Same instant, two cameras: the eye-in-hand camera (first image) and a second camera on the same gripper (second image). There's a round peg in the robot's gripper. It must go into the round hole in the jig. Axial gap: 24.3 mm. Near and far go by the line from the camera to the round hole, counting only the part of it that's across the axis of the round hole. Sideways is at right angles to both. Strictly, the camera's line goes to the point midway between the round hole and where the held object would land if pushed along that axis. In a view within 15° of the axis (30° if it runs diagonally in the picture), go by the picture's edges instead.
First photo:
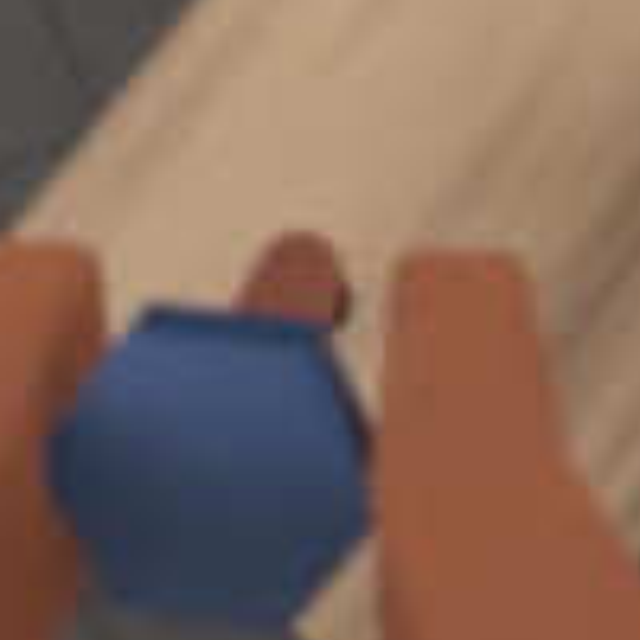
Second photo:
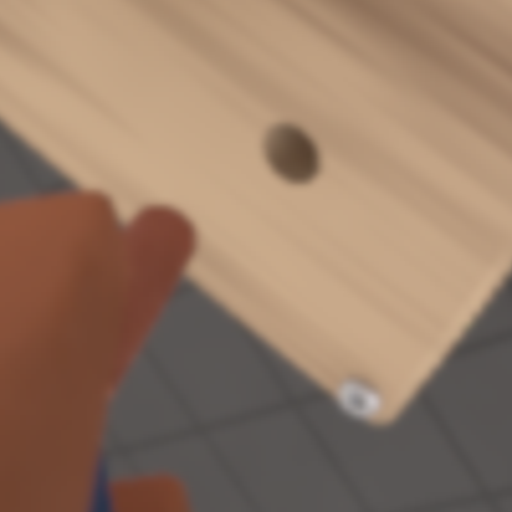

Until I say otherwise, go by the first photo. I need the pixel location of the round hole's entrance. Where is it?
[313, 300]
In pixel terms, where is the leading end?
[301, 268]
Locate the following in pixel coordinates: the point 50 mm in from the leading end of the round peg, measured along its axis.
[215, 470]
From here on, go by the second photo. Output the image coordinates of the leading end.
[166, 231]
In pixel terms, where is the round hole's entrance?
[291, 153]
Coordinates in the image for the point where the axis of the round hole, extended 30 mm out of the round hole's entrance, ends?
[145, 271]
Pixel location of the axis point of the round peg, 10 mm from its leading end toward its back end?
[138, 274]
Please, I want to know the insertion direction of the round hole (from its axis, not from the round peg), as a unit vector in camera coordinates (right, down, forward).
[0.61, -0.34, 0.71]
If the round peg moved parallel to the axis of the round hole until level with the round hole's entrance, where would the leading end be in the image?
[281, 140]
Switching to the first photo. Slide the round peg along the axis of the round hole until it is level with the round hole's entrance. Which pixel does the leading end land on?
[330, 291]
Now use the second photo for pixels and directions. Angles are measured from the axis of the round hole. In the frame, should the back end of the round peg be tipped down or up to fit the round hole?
up
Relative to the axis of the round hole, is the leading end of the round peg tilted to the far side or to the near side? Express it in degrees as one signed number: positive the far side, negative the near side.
18
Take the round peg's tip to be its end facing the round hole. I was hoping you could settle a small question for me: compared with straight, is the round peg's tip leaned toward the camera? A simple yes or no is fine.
No
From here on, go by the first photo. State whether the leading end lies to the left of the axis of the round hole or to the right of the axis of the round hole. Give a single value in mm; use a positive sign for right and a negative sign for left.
1.8
